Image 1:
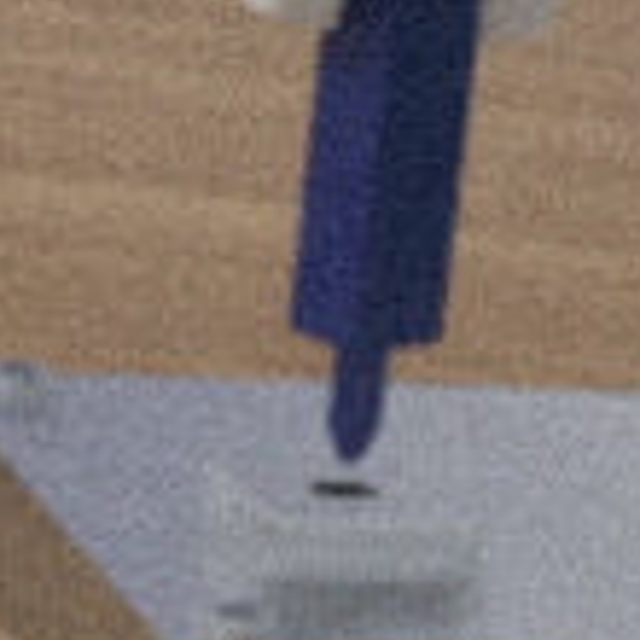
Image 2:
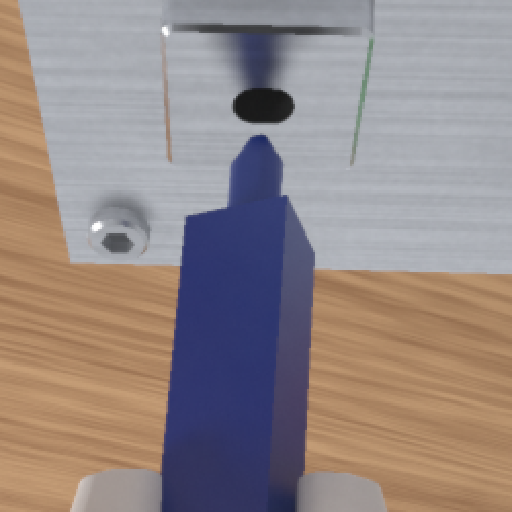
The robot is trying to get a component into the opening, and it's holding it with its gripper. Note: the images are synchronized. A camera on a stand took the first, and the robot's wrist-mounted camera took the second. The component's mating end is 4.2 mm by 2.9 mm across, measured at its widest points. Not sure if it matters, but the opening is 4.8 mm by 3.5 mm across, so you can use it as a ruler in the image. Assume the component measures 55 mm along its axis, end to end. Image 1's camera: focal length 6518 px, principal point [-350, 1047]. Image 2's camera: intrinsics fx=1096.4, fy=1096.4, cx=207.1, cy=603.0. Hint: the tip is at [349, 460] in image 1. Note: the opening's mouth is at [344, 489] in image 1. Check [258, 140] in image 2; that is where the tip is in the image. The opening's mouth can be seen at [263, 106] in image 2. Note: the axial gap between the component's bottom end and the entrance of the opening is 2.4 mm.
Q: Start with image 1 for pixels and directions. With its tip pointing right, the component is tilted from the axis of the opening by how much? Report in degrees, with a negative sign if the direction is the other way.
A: 1
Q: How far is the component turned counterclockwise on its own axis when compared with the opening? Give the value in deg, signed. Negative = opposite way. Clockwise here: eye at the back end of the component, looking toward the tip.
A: 22
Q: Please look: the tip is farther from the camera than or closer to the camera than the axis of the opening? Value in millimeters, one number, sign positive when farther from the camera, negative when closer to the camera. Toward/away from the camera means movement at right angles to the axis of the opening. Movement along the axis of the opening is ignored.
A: -1
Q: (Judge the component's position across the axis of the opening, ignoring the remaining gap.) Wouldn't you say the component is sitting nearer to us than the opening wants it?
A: Yes
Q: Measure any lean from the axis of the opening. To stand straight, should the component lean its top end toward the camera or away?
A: away
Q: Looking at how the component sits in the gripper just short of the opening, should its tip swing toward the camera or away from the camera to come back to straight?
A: Its tip should swing 2° toward the camera.
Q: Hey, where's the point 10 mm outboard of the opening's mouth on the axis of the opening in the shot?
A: [364, 350]
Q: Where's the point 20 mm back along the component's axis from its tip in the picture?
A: [382, 179]
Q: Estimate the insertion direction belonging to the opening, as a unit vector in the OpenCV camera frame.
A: [-0.10, 0.92, 0.37]
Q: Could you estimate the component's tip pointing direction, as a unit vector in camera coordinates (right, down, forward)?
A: [-0.07, 0.91, 0.40]
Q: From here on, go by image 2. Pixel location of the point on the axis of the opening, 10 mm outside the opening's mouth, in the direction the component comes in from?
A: [260, 208]
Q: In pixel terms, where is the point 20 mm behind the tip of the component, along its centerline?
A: [242, 359]
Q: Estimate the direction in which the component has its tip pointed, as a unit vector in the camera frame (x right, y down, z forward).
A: [0.07, -0.94, 0.33]
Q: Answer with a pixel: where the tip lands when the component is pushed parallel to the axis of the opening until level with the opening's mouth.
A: [259, 116]
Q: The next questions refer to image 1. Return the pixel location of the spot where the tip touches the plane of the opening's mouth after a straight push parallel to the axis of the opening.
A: [345, 494]
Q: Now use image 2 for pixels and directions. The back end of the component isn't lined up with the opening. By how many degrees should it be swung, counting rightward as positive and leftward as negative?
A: +2°
